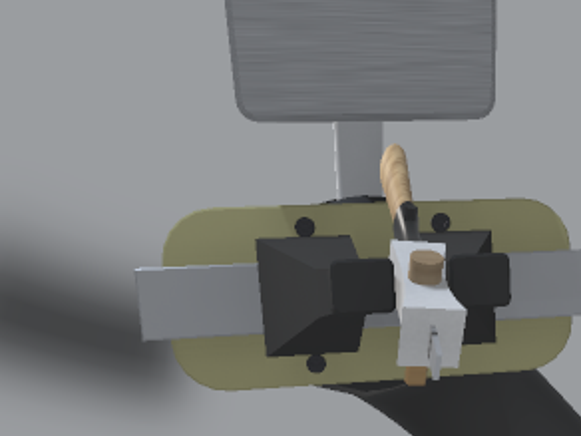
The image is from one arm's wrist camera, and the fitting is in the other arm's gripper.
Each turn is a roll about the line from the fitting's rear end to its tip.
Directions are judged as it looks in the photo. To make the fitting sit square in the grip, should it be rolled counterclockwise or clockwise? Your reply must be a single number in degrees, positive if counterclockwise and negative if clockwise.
5.3
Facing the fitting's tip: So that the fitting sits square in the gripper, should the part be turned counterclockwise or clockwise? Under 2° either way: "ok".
Counterclockwise
